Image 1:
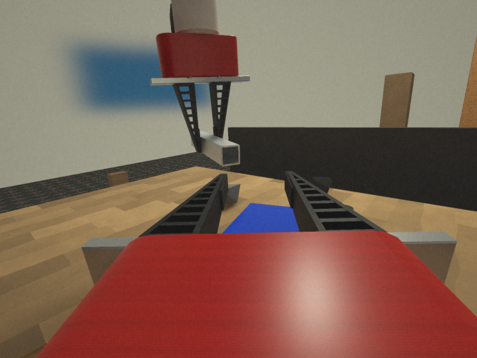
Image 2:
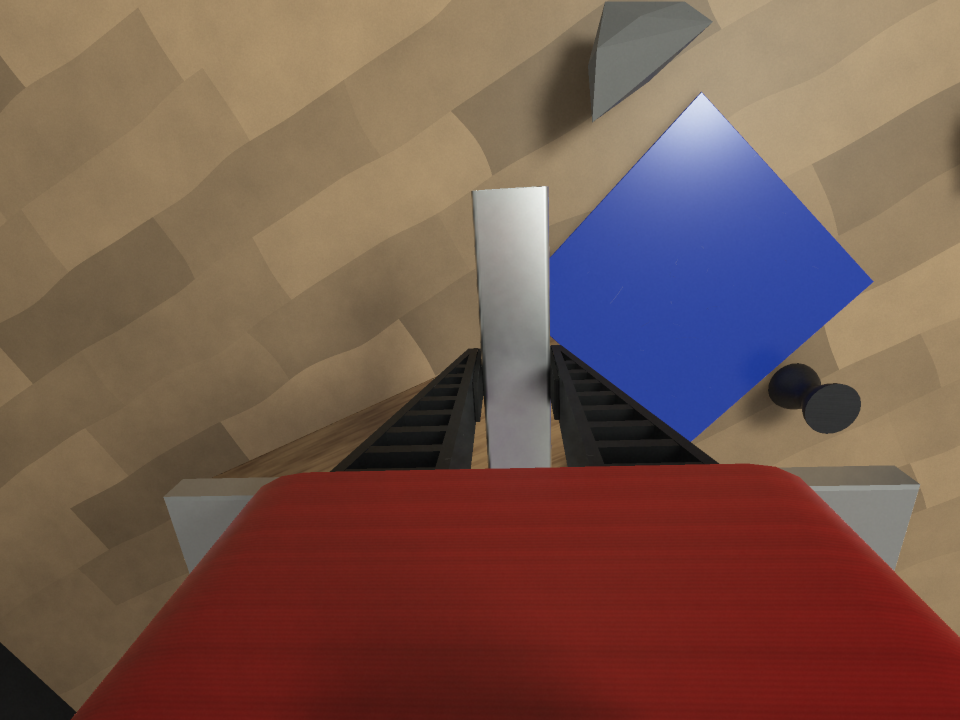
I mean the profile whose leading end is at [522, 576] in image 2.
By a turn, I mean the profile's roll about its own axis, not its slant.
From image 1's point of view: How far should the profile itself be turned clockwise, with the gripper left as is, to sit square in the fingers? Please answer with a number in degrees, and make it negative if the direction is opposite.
-2
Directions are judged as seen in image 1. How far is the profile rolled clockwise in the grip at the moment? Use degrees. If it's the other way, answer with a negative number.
2
